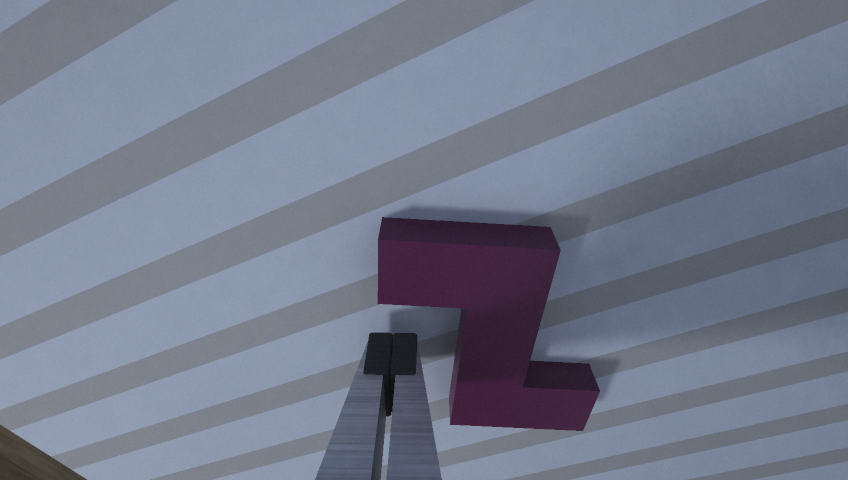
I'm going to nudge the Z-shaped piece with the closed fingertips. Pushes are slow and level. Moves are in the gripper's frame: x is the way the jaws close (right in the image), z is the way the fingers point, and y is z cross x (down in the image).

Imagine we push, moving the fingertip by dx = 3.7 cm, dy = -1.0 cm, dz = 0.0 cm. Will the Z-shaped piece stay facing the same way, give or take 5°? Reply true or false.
true

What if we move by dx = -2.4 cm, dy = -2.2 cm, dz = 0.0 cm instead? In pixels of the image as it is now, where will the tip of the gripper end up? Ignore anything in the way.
[309, 302]
